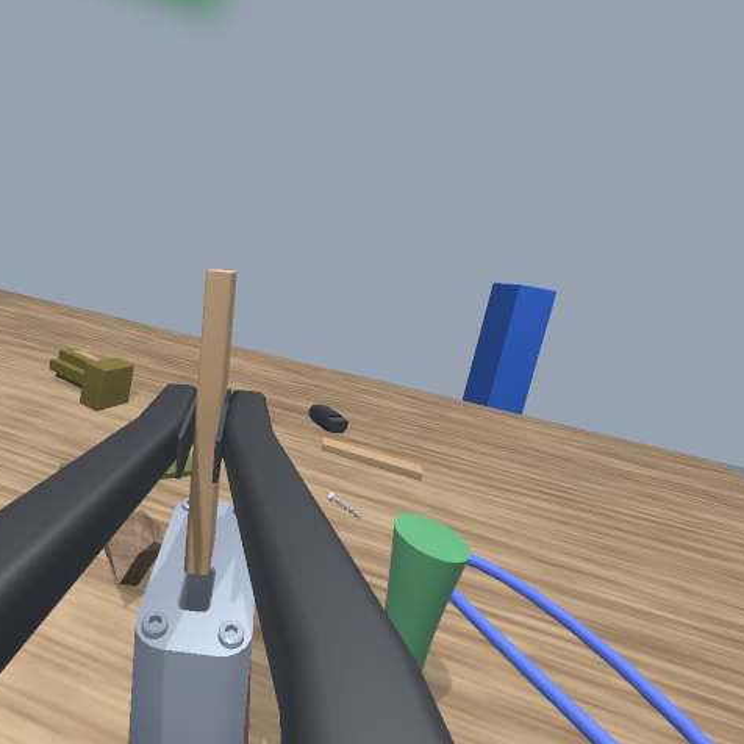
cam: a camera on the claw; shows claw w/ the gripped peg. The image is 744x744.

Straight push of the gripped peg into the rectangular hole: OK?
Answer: Yes. It's lined up and straight, so guide it straight in.
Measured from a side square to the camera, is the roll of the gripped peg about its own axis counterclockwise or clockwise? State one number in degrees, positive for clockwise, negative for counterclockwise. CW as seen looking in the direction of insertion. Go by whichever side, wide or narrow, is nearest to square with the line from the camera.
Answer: 5
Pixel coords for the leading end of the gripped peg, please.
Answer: [200, 554]
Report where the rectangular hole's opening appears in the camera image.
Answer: [197, 586]
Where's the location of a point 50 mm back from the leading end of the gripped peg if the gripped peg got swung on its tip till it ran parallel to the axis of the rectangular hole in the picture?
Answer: [213, 383]
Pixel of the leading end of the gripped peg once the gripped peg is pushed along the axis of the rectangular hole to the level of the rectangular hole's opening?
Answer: [197, 586]
